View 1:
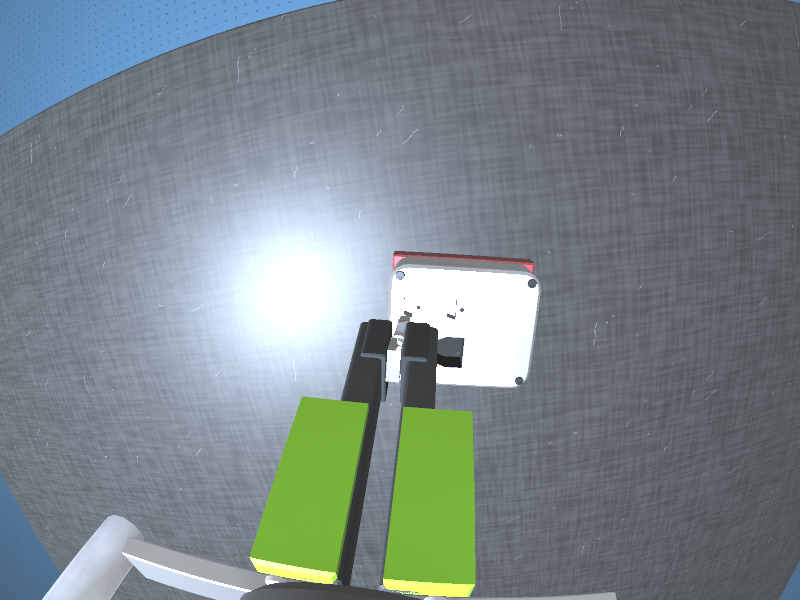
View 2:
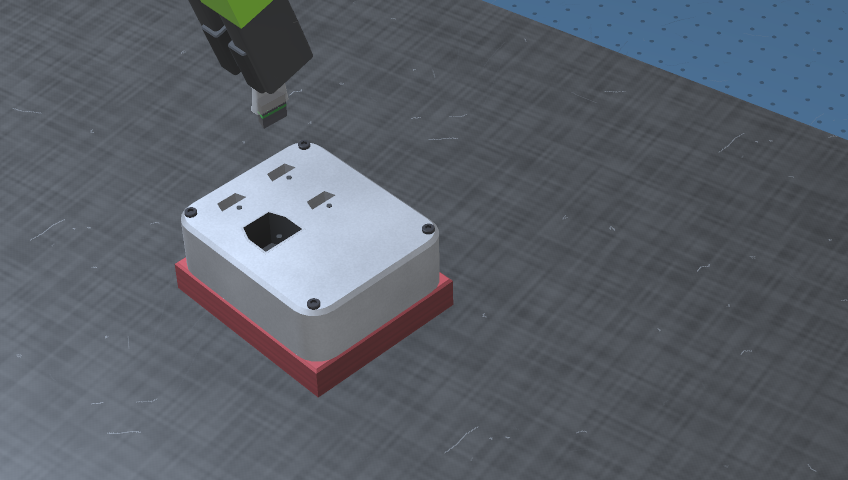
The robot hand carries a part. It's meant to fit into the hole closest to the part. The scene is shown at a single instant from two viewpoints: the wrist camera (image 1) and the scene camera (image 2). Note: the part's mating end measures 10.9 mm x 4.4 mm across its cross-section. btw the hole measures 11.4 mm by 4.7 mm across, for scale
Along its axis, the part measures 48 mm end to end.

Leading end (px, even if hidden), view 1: x=404, y=325
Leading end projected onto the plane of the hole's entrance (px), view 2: x=276, y=173
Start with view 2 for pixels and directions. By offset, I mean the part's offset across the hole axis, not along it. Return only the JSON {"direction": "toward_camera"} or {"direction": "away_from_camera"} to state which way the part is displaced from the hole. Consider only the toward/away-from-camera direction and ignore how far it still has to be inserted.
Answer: {"direction": "toward_camera"}
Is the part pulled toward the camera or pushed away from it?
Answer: pulled
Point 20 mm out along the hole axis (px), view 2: x=276, y=128
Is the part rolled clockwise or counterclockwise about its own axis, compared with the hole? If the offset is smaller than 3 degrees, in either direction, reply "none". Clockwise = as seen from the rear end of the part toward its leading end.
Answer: none
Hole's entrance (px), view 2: x=279, y=171
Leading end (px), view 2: x=271, y=120
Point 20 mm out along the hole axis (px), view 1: x=405, y=318
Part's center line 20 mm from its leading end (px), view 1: x=400, y=340
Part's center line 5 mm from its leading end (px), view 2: x=270, y=108
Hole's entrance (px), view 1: x=408, y=306
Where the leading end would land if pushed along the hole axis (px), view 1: x=408, y=309
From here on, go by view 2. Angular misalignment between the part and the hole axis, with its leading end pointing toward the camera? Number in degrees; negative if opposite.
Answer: 1
